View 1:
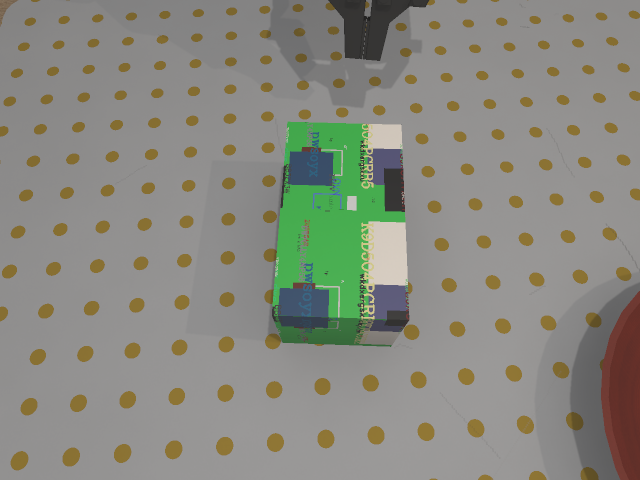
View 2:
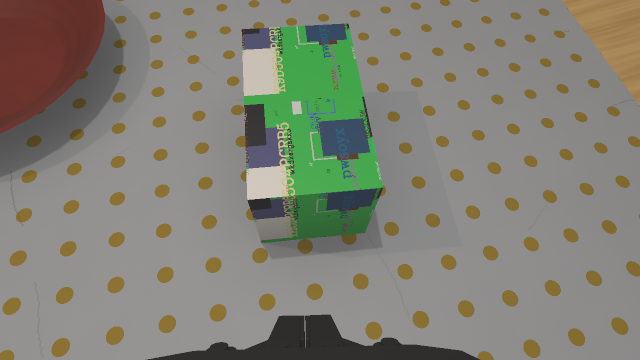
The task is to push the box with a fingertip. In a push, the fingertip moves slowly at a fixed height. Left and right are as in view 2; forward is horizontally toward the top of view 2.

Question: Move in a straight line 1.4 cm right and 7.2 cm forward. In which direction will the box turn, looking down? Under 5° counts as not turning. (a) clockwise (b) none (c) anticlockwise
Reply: c

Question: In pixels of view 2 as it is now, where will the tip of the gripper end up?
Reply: (343, 143)

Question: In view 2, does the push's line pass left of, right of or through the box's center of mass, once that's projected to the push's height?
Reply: Right of it
